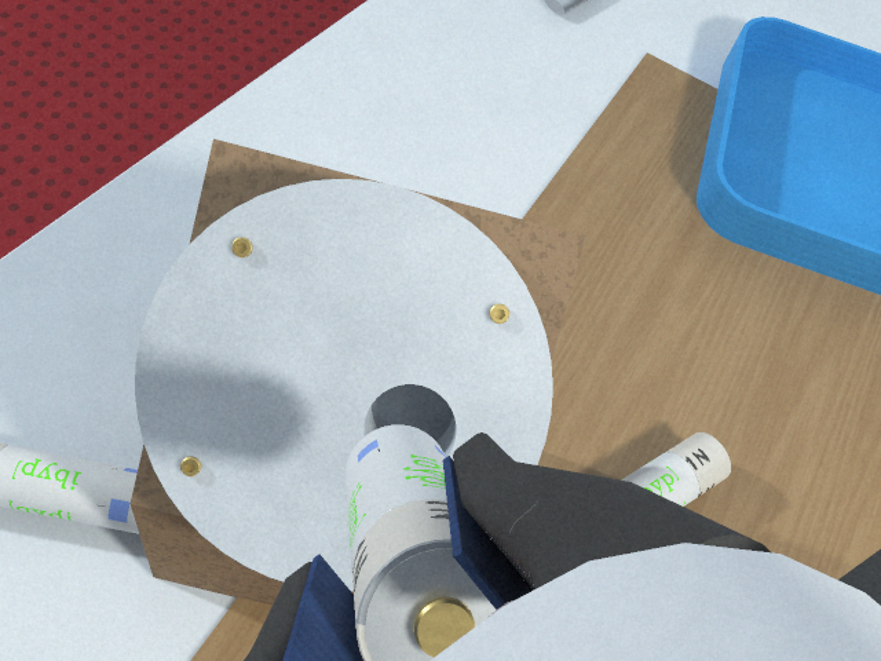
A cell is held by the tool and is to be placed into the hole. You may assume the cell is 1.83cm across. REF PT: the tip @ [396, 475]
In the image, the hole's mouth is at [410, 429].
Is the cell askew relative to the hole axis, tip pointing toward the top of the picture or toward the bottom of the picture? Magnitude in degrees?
1° down

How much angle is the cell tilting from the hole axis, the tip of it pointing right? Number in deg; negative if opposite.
-7

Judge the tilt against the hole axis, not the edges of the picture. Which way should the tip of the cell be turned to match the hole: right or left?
Right

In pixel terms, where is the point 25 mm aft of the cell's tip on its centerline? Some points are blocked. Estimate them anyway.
[409, 515]

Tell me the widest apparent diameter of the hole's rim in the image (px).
92

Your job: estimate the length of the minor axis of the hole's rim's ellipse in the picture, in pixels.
90

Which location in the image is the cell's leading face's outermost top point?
[396, 424]

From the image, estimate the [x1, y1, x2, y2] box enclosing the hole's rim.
[364, 384, 455, 474]

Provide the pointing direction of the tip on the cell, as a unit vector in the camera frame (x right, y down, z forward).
[-0.12, -0.08, 0.99]

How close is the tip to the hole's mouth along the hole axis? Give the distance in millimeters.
Can't tell exactly from nearly end-on: roughly 28 to 48 mm. A look from the side would help.

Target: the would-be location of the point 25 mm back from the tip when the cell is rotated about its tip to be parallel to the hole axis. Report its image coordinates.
[390, 519]

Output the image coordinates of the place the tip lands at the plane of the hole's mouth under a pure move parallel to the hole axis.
[403, 432]

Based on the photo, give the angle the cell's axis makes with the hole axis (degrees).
7
